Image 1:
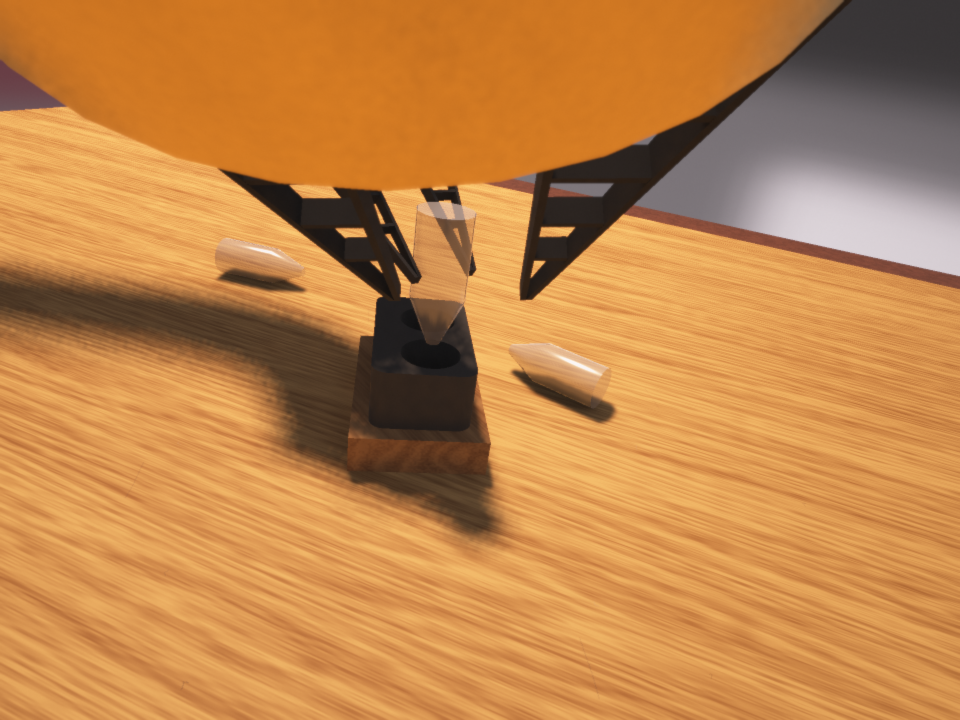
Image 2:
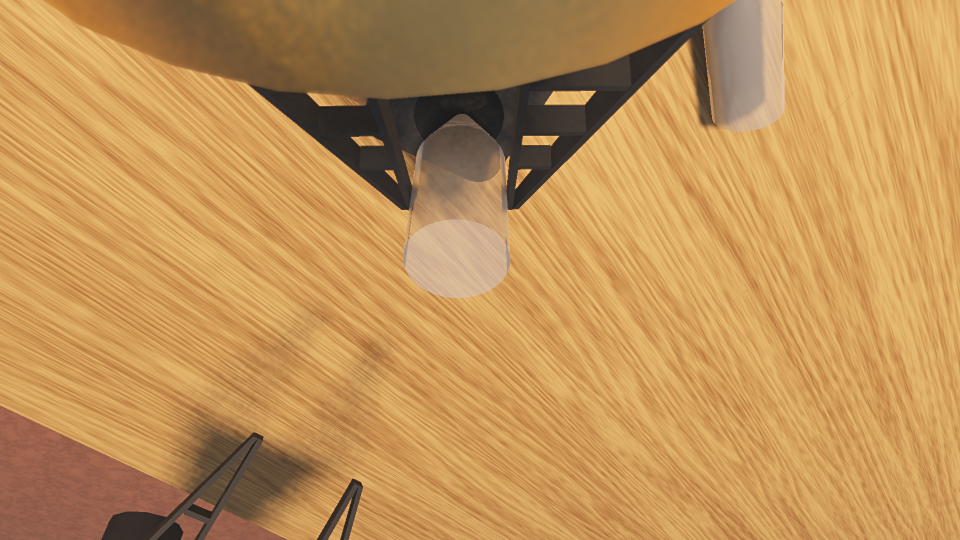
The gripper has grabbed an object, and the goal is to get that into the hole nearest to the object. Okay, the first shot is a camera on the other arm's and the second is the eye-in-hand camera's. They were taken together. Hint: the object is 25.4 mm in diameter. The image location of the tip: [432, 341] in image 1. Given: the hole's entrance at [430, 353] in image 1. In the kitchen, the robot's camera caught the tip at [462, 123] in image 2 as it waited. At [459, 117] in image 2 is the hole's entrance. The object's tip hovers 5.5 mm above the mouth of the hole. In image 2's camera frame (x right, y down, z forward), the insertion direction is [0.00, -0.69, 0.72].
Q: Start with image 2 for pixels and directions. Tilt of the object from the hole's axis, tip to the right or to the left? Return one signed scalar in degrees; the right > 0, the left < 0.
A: 0
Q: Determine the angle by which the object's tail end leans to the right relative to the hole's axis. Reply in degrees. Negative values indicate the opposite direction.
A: 0
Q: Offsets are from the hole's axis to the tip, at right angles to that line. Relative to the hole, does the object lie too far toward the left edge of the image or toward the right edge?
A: It lies too far toward the right edge.
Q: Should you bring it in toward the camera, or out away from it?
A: Out away from it
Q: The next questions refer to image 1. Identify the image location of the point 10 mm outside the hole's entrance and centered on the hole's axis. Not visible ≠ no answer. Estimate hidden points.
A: [432, 334]
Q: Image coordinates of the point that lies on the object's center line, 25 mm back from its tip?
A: [437, 293]
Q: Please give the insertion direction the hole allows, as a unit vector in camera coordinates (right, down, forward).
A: [-0.13, 0.87, 0.48]
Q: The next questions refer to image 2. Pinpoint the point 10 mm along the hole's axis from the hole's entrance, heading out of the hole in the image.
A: [458, 133]
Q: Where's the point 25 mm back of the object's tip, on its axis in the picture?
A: [460, 169]
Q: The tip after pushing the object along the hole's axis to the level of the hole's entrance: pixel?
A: [462, 114]
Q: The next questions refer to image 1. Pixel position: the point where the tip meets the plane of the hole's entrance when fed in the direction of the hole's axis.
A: [431, 352]
